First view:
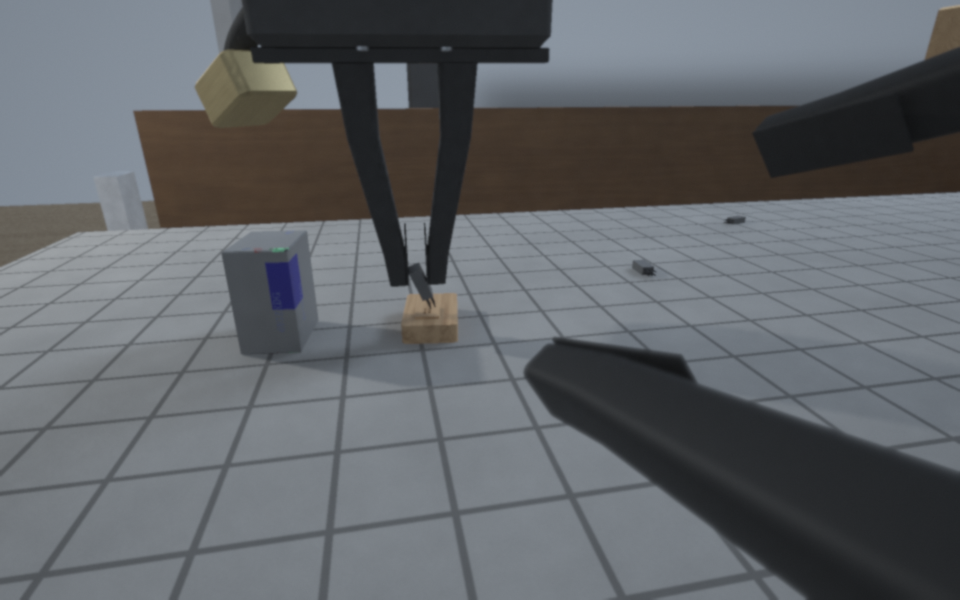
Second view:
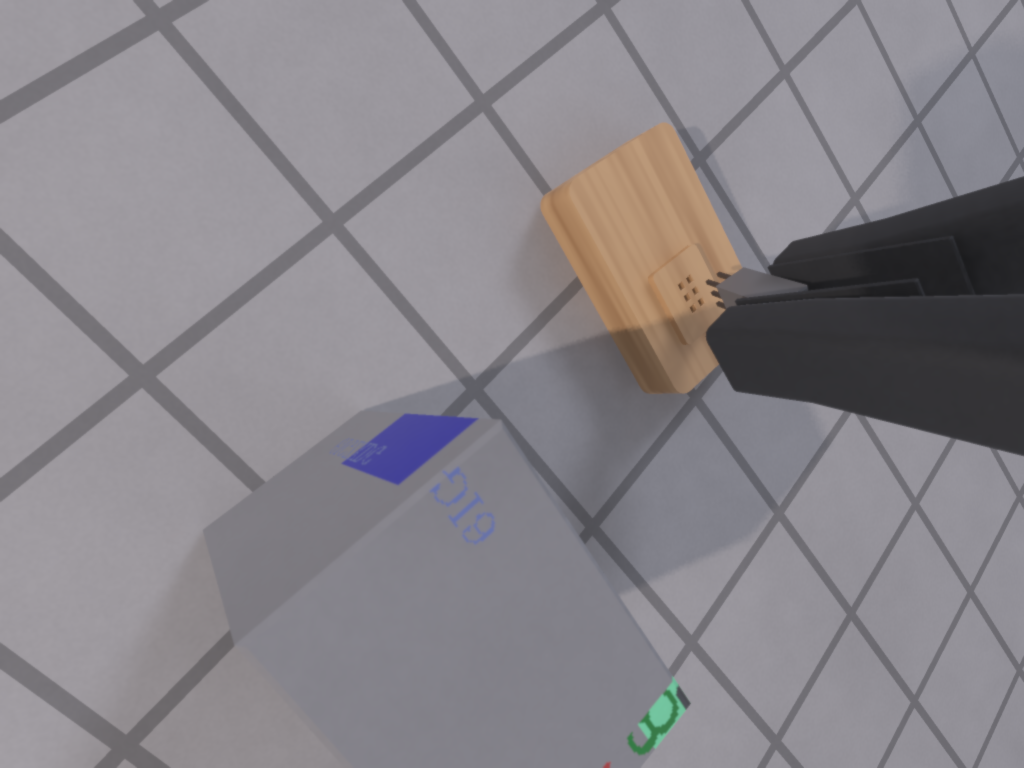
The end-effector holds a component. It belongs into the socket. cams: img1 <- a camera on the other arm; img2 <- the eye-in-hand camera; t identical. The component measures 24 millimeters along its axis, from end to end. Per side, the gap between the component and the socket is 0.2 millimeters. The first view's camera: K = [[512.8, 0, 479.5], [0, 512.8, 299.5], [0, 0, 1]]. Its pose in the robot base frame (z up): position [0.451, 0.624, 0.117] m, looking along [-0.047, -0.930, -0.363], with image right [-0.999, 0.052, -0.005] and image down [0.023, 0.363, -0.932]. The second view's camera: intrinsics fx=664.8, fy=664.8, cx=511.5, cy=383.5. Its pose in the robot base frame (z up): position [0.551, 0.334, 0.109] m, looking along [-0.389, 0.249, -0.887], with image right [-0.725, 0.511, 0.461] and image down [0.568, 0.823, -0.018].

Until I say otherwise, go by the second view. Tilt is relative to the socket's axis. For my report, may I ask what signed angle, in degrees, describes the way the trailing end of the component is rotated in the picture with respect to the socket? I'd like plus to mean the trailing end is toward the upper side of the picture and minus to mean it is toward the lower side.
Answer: -17°

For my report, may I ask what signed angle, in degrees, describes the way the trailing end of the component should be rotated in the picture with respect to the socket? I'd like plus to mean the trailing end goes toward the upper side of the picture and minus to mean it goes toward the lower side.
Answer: +17°
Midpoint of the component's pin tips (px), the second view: [718, 288]
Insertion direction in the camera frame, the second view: [-0.46, 0.02, 0.89]
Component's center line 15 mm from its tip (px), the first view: [421, 282]
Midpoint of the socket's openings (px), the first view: [427, 310]

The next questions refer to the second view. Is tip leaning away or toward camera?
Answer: away

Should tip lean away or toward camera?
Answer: toward
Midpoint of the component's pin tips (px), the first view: [432, 305]

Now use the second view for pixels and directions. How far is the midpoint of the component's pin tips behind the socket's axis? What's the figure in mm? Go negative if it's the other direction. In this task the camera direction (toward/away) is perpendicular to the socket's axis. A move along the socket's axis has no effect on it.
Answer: 3

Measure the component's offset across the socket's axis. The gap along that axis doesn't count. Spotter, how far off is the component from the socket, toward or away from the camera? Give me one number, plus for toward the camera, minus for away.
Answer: -3 mm
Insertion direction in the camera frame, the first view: [0.00, 0.93, 0.36]
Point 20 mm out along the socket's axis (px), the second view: [776, 277]
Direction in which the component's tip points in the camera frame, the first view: [0.35, 0.79, 0.51]
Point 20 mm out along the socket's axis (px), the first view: [425, 275]
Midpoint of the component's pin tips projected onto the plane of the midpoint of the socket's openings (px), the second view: [704, 291]
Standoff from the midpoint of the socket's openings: 4 mm
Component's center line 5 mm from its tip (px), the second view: [732, 294]
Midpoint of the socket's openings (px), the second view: [691, 294]
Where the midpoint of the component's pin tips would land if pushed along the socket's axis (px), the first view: [433, 311]

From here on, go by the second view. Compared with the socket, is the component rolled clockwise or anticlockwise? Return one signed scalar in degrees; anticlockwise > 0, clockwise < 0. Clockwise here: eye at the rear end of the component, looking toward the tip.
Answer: 4
